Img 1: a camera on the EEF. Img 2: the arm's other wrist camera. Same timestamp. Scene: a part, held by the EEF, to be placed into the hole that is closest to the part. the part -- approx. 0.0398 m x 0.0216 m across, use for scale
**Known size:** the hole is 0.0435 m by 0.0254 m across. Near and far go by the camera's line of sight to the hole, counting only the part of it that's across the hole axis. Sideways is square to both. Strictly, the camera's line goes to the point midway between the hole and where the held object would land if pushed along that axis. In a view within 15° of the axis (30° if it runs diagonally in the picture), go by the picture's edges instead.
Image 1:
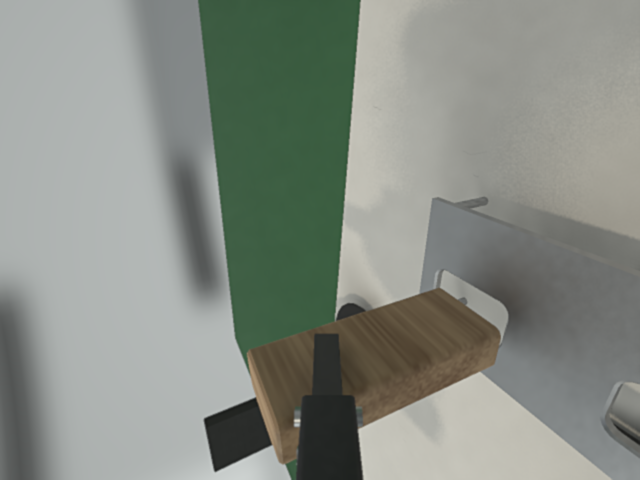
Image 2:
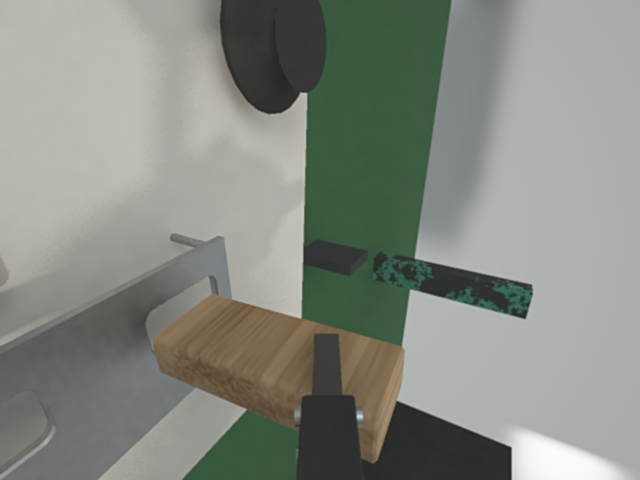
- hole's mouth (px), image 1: (465,306)
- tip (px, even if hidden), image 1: (464,323)
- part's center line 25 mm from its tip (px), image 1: (422,339)
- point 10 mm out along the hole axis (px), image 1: (451,312)
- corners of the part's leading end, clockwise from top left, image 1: (439,286), (501,331), (493,365), (434,317)
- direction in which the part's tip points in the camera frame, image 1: [0.91, -0.20, 0.38]
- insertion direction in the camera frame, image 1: [0.88, -0.19, 0.43]
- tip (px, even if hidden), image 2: (188,330)
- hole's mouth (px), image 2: (187,313)
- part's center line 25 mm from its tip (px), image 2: (230,344)
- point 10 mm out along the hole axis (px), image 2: (201,318)
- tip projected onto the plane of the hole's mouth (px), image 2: (172,323)
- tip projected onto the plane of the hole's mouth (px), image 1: (480,316)

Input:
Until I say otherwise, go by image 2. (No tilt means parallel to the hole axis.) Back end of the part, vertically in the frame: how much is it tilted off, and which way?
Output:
3°, up

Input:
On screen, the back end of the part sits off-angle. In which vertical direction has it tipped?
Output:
Up

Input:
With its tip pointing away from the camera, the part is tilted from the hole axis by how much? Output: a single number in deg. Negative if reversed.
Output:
-1

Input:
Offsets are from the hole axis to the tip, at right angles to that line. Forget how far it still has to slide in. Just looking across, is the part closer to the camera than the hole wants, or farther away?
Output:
closer

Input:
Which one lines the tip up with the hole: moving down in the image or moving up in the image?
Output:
up

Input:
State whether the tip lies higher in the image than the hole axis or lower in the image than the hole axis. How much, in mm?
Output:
7 mm lower

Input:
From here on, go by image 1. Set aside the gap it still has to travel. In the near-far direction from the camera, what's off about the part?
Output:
It's too near the camera.

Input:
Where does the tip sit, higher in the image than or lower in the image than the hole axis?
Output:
lower

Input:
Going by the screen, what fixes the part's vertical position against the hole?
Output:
Bring it higher
